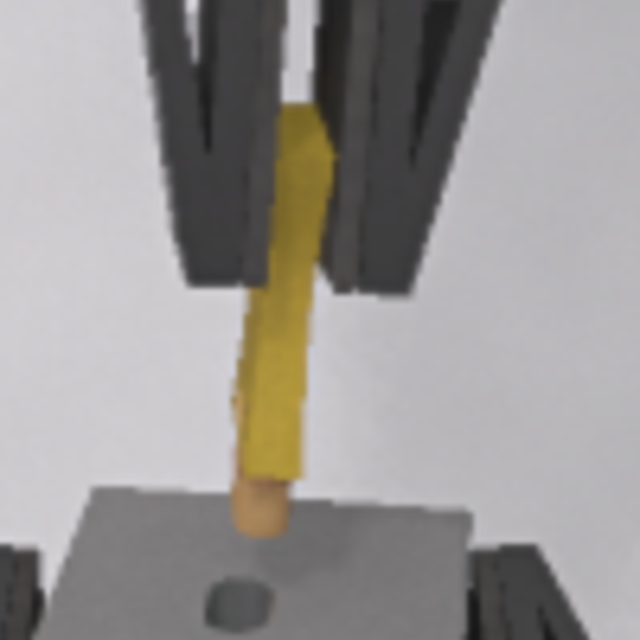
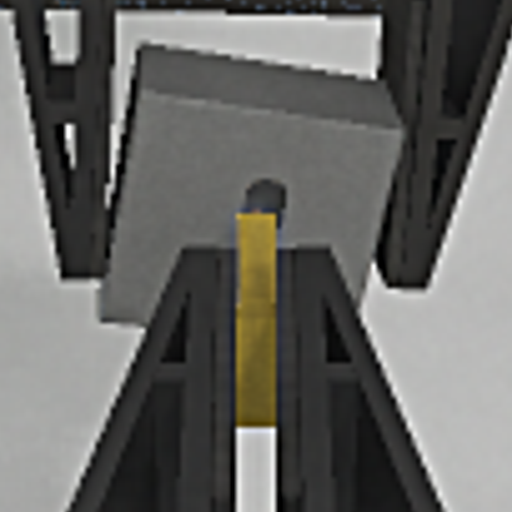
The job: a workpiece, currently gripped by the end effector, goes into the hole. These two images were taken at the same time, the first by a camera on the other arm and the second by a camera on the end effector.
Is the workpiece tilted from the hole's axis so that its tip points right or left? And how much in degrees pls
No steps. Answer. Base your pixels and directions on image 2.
Right, 4 deg
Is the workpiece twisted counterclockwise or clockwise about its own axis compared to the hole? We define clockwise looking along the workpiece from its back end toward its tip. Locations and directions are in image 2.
Counterclockwise
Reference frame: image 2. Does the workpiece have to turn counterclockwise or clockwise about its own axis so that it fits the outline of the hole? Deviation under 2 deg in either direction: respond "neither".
Clockwise
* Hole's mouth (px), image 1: (238, 603)
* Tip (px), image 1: (259, 516)
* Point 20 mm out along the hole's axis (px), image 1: (242, 338)
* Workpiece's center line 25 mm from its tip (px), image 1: (291, 165)
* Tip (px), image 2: (256, 238)
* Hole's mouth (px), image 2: (263, 211)
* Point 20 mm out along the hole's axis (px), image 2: (277, 296)
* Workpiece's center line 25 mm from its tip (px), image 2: (256, 360)
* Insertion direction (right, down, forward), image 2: [-0.07, -0.47, 0.88]
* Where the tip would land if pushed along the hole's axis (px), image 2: (252, 211)
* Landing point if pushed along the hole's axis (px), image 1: (257, 603)
